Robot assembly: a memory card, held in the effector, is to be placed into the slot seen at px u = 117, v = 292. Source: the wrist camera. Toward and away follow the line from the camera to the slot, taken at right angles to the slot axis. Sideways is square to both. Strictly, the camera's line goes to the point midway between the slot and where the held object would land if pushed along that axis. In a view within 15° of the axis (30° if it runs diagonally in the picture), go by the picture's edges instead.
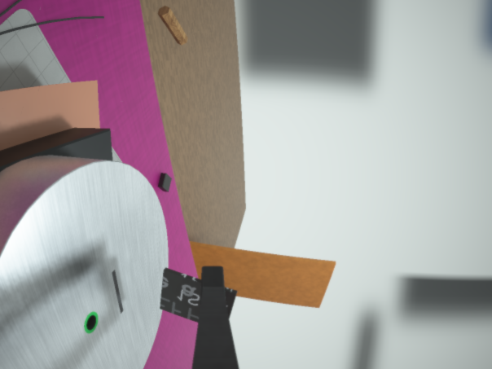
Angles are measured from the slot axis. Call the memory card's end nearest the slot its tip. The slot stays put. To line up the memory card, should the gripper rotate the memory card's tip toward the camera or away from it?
Rotate the tip 7° away from the camera.
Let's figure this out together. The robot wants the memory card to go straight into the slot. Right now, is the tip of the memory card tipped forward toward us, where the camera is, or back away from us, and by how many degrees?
Forward toward us, 7 degrees.
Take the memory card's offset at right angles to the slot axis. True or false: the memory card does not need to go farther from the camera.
True
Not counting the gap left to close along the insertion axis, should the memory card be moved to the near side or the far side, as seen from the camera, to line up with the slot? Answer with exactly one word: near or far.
near
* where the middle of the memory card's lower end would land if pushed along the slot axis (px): (128, 280)
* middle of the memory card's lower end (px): (162, 289)
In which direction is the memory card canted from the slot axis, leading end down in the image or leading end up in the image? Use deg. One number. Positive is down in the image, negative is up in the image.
-6
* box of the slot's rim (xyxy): [111, 269, 123, 313]
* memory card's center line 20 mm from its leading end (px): (204, 303)
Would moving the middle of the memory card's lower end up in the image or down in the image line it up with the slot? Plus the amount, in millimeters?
7 mm down
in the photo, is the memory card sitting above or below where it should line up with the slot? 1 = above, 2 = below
1
